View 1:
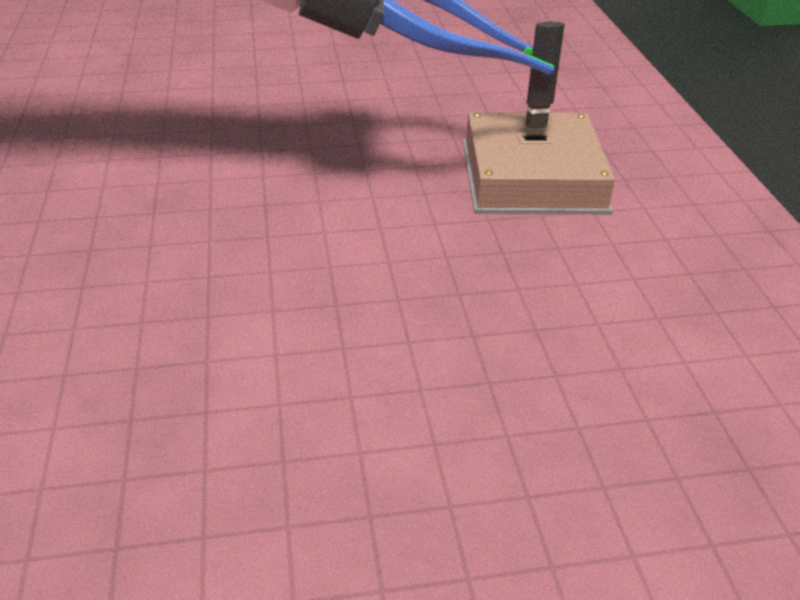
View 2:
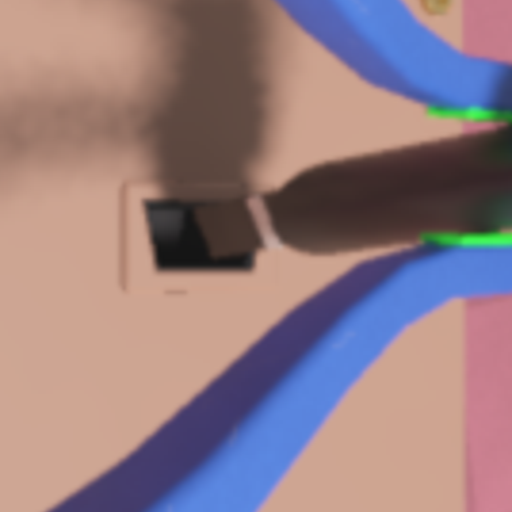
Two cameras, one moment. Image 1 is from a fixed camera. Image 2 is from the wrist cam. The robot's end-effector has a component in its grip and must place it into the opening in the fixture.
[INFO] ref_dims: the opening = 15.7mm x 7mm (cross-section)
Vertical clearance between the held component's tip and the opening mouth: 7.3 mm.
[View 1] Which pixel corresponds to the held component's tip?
(537, 126)

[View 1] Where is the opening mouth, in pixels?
(535, 137)

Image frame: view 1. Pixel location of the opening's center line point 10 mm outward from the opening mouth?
(537, 123)

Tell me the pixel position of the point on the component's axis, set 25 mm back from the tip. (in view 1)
(541, 88)

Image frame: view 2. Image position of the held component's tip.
(247, 222)

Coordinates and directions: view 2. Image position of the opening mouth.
(205, 236)

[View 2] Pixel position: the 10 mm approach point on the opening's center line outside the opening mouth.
(257, 235)

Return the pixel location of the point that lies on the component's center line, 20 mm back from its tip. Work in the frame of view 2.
(360, 202)

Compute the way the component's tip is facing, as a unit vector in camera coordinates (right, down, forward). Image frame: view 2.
[-0.65, 0.11, 0.75]

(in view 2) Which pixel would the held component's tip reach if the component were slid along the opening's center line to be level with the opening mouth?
(209, 223)

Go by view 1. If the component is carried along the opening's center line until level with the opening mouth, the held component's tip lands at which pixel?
(535, 136)

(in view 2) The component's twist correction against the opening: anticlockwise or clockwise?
The twist correction is clockwise.

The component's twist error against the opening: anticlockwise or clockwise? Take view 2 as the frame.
The twist error is anticlockwise.

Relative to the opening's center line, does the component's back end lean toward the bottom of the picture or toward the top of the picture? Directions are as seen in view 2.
Up

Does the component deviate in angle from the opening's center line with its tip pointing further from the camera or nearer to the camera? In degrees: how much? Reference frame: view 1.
Nearer, 5 deg

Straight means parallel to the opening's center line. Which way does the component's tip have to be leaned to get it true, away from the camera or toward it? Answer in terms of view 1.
Away

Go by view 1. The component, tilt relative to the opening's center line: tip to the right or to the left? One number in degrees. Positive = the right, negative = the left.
1
